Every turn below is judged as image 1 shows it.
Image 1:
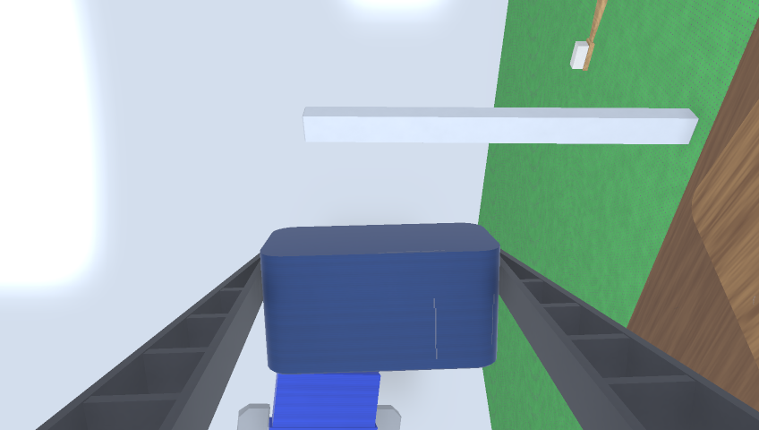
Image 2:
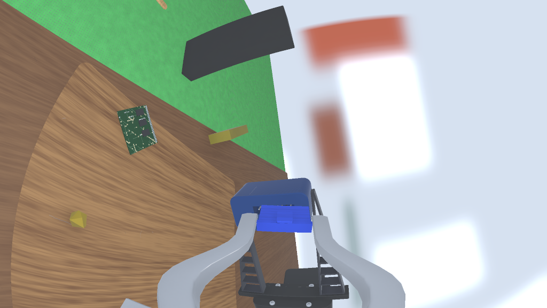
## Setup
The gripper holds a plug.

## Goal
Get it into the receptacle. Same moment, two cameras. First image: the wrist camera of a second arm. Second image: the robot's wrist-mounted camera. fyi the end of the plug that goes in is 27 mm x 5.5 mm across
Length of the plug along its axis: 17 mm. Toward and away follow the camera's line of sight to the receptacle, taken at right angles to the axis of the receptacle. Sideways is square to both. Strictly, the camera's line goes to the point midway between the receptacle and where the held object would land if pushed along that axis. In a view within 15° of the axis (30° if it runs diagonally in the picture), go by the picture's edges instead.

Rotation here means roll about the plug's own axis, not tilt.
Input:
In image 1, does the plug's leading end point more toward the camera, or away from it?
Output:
Toward
